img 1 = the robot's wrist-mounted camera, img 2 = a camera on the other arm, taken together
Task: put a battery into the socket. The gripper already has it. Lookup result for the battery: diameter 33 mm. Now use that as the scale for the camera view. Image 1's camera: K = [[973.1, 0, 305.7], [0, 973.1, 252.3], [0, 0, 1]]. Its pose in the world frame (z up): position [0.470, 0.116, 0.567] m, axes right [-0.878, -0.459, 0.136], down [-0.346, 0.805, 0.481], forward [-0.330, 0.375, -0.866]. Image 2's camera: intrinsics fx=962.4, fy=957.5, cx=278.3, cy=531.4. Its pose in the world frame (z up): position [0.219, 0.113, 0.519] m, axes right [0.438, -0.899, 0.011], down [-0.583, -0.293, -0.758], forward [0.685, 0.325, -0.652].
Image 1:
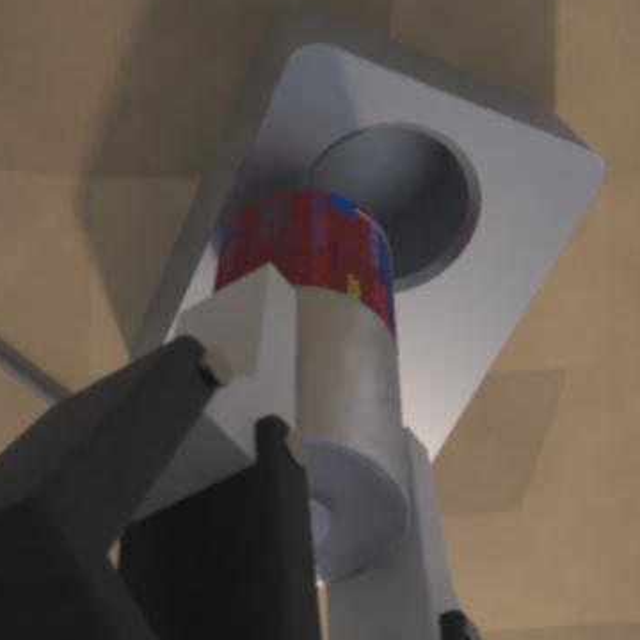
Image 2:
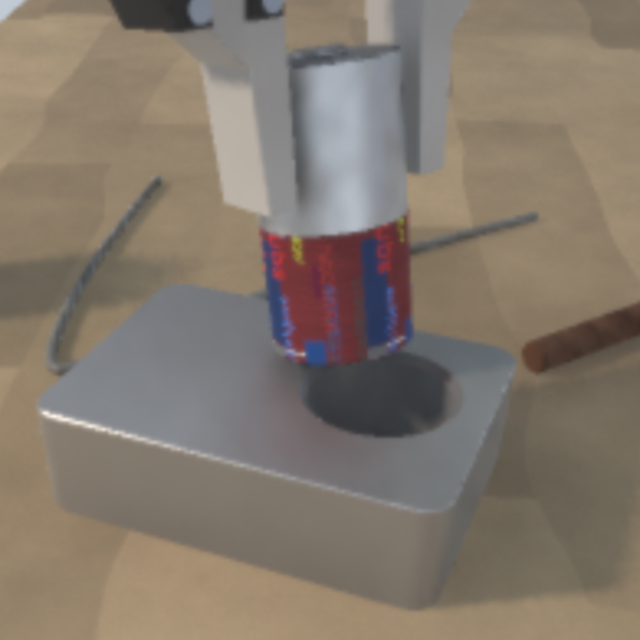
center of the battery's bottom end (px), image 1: (305, 261)
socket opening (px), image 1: (387, 212)
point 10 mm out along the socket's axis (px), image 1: (398, 236)
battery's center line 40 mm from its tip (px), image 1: (297, 411)
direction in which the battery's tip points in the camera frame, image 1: [0.03, -0.58, 0.81]
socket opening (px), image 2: (380, 390)
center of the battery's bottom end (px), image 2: (342, 339)
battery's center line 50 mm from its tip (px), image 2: (324, 113)
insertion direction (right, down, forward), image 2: [-0.01, 0.76, 0.65]
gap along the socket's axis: 3.8 mm
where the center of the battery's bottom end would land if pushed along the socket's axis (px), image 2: (341, 353)
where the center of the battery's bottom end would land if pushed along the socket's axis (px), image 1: (302, 252)
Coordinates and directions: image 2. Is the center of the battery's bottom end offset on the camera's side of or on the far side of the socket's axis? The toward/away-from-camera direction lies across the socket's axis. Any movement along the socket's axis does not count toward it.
far side
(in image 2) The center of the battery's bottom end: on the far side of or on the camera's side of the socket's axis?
far side
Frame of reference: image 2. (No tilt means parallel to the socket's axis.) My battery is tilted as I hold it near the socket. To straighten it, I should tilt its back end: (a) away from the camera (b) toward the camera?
b
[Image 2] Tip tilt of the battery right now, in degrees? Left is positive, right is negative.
-8°
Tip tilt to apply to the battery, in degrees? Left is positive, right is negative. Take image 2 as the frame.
+8°
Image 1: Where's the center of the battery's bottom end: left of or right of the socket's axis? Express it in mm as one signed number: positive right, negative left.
-18.1
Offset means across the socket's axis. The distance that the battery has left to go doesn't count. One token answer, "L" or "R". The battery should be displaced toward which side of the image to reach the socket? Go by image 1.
R
